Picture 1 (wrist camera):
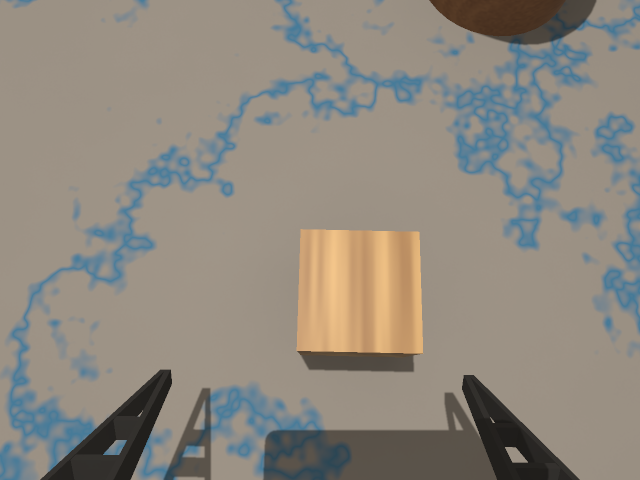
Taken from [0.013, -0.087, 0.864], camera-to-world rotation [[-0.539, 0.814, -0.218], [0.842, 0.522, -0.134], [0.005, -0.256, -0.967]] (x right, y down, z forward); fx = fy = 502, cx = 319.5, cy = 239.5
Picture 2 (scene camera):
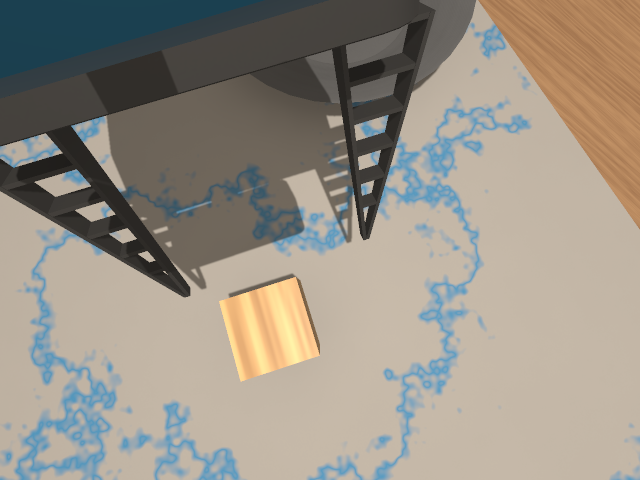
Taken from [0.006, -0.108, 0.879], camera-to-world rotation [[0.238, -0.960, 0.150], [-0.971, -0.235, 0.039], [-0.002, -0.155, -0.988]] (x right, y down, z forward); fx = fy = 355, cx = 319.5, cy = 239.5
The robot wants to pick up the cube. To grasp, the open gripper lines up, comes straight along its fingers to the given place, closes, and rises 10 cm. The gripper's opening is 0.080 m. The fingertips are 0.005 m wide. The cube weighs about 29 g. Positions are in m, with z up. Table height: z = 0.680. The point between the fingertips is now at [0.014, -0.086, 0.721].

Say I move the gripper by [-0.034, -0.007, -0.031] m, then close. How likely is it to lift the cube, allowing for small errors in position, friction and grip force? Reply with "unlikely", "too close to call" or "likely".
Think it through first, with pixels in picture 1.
Open fingertips: [238, 279] and [466, 283]
Their height above the table: 0.010 m
Way in: clear.
The fingers overlap it by 0.034 m from their tips.
Width at the pads: 0.035 m
Once gripped, the pads press on it head-on.
Weight: about 29 g
Center of mass: [355, 298]
The pads can hold that.
Answer: likely

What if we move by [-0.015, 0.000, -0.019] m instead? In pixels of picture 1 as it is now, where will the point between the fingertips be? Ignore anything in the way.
[343, 336]
